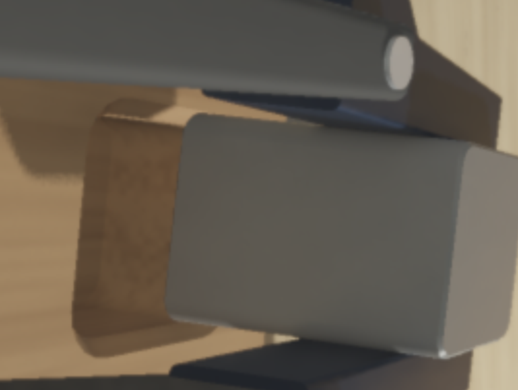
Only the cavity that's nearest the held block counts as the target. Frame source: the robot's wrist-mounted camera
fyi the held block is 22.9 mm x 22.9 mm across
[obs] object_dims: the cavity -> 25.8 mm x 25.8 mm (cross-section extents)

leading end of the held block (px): [235, 218]
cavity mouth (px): [169, 227]
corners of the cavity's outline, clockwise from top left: [103, 111], [239, 133], [221, 320], [81, 345]
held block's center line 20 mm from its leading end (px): [394, 238]
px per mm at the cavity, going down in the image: 8.1
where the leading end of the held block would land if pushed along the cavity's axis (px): [154, 208]
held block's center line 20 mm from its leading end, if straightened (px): [396, 238]

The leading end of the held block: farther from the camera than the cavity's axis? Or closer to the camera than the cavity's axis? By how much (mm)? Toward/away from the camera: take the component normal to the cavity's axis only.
3.3 mm closer

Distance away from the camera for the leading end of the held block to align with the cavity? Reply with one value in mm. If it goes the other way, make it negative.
3.3

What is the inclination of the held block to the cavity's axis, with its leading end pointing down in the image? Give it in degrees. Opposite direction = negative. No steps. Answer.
-0.1

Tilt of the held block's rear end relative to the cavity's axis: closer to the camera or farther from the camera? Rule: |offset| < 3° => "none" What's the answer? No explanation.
none

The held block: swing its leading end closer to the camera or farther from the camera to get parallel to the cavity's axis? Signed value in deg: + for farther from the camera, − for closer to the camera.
-1.7
